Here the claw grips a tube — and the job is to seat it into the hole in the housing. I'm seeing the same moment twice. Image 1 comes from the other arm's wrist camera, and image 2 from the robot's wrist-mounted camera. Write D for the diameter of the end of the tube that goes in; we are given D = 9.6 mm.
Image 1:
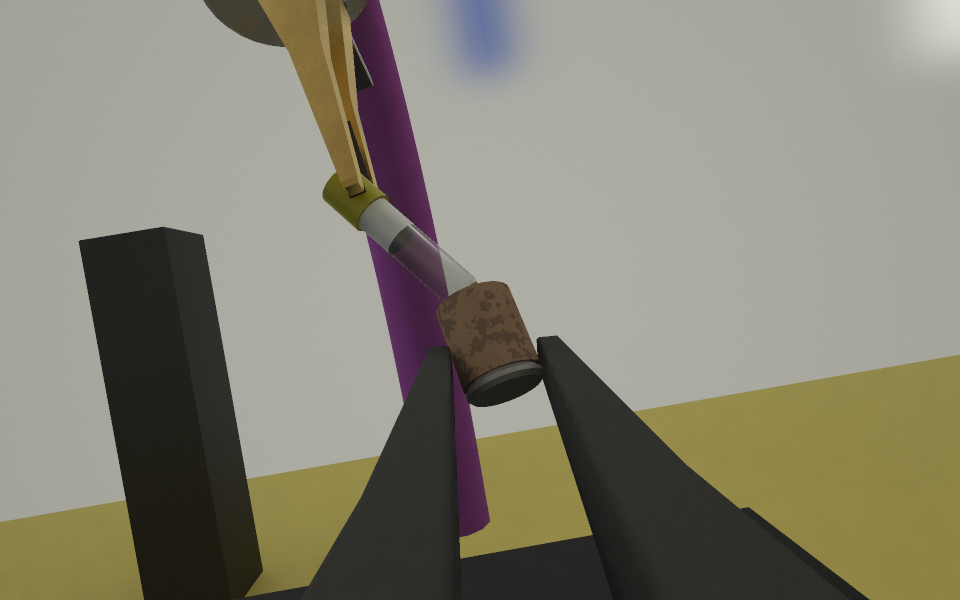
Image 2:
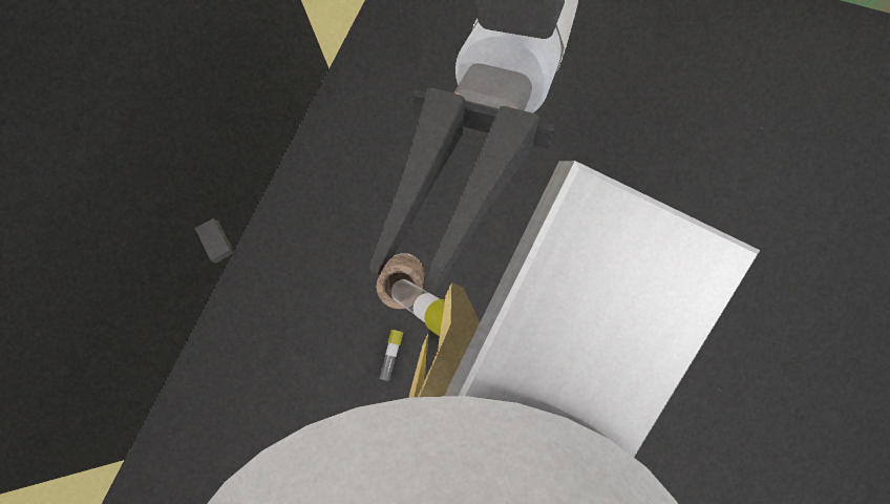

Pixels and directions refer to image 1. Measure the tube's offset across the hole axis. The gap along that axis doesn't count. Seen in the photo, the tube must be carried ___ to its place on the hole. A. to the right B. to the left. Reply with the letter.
A

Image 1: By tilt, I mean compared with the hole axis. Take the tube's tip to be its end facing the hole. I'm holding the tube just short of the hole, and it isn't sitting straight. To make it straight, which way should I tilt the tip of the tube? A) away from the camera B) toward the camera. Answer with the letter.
B

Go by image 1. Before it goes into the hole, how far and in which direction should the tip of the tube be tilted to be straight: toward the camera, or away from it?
11.7° toward the camera

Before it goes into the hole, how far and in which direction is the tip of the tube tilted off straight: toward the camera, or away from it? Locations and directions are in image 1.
11.7° away from the camera

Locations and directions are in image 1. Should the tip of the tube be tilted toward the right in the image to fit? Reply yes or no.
no
